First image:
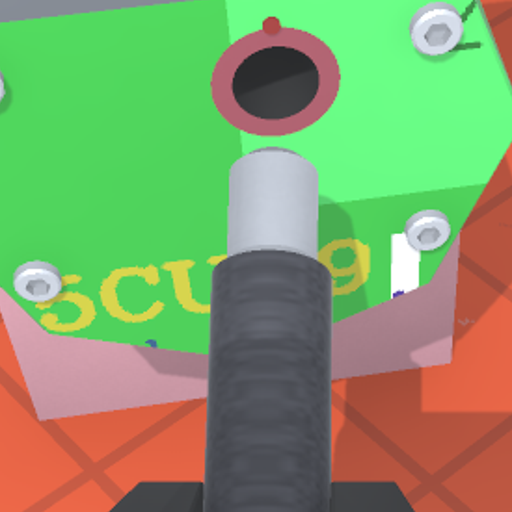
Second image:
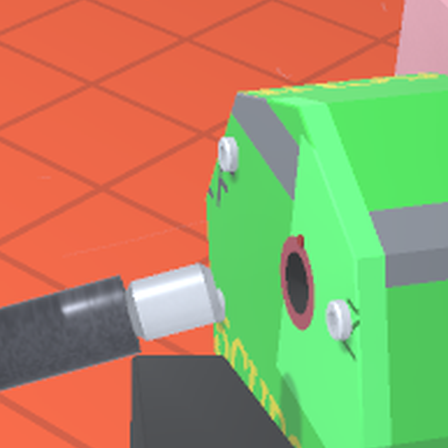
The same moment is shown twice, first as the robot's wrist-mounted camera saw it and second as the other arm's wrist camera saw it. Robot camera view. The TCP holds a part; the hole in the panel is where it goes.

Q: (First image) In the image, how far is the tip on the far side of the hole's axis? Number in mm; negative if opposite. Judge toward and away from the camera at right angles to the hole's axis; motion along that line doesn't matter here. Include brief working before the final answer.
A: The first image: tip at [274, 164], hole at [275, 83]
The second image: tip at [216, 290], hole at [297, 283]
Let g be the gap along the axis, d the offset away from the first image's camera, and s the offset to the right in the first image
s ≈ -2.0 mm
In the first image it looks 8.1 mm out along the axis: 0.61 g + 0.79 d + 0.01 s = 8.1
In the second image it looks 12.5 mm out along the axis: 0.94 g + 0.17 d - 0.3 s = 12.5
Solving: g = 12.6 mm, d = 0.6 mm
So: 0.6

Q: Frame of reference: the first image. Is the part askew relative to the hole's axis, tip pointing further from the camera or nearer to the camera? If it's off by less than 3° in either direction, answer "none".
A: nearer

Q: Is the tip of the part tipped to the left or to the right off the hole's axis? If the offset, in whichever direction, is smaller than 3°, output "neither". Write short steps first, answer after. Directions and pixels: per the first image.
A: Tip at [274, 164]
30 mm back along its center line: [269, 419]
If it were straight, that would be at [315, 371]
The difference has a component of 56.9 px to the left
At about 10.07 px/mm, that's 56.9 / 10.07 = 5.7 mm
Its back end leans asin(5.7 / 30) = 11° that way, so its tip points to the right
So: right
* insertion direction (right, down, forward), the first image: [-0.16, -0.81, 0.56]
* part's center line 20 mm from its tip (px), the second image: [93, 323]
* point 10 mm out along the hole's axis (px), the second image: [236, 290]
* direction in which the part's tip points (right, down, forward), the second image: [0.96, -0.26, -0.08]
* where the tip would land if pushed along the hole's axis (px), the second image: [292, 280]
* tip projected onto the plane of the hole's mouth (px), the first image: [259, 90]

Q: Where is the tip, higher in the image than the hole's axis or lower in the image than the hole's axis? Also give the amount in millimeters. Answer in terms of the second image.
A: 0.5 mm higher

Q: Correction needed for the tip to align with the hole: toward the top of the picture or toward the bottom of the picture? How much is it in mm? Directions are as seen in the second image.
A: 0.5 mm down

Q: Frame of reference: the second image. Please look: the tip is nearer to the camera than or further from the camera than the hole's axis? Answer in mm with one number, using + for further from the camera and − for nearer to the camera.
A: 2.0
